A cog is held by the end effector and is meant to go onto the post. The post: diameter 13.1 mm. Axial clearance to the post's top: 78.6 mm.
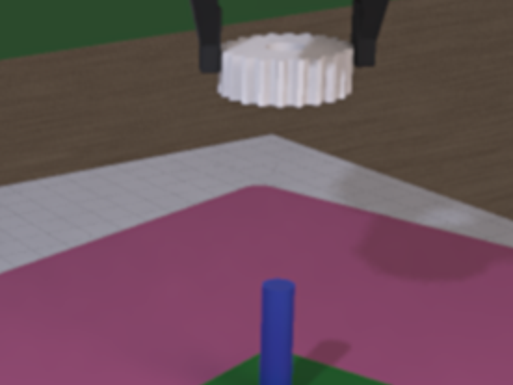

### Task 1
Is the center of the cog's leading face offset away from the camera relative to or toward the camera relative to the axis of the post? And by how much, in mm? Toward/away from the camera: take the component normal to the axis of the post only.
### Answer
0.1 mm away
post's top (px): x=278, y=284
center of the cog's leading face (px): x=284, y=90
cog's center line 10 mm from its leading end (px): x=285, y=64
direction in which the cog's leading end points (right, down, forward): [0.06, 0.93, 0.36]
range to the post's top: 54.0 cm
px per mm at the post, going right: 2.6
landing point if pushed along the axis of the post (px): x=278, y=284
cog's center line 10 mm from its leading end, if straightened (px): x=285, y=64
